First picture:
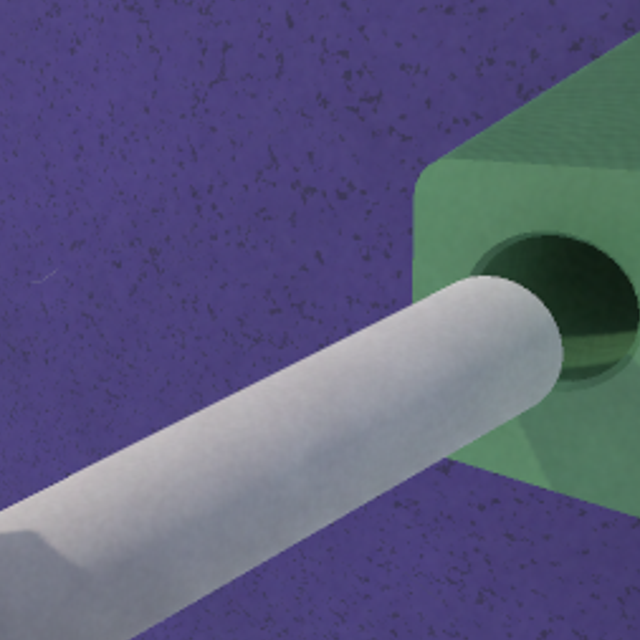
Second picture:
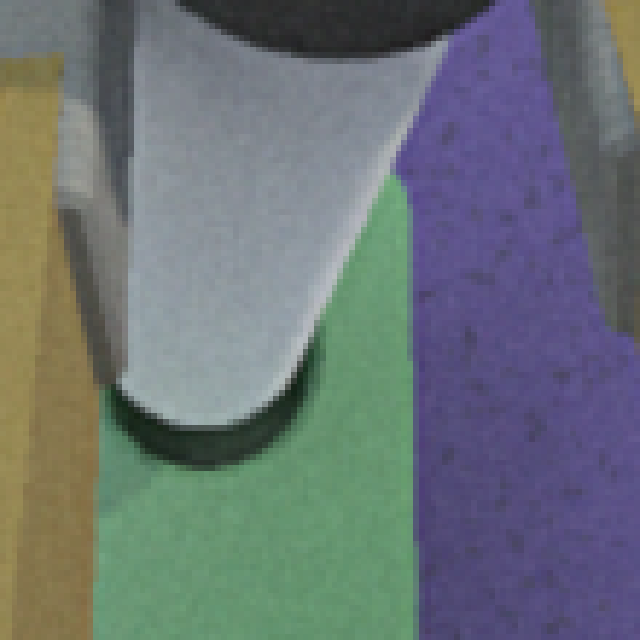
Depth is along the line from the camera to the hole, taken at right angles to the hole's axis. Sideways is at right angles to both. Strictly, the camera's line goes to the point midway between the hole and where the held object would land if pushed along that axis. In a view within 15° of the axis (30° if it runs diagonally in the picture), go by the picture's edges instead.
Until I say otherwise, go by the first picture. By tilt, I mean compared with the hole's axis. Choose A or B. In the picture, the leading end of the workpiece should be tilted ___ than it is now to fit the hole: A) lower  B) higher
B
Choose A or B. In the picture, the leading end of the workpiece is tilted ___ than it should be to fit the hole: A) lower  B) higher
A
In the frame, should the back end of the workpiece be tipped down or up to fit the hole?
down
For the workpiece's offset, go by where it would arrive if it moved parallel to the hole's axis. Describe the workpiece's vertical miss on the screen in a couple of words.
Too far up
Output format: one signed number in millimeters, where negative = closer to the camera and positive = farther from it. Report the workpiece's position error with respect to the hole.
1
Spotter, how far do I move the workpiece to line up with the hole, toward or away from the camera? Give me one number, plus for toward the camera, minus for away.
+1 mm
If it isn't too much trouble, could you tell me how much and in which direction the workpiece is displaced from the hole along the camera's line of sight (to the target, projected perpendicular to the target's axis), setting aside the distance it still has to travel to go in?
1 mm away from the camera
